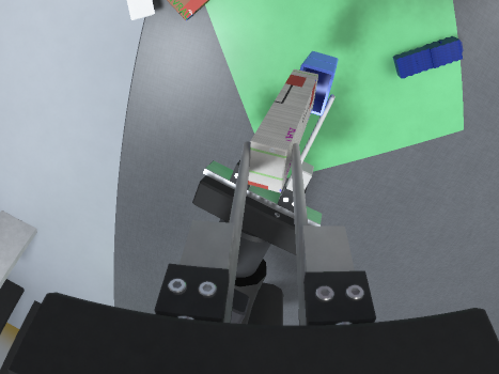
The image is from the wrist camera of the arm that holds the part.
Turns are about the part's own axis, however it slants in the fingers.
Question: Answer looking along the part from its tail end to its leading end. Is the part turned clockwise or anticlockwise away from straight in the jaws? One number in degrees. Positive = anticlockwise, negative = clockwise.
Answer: -4
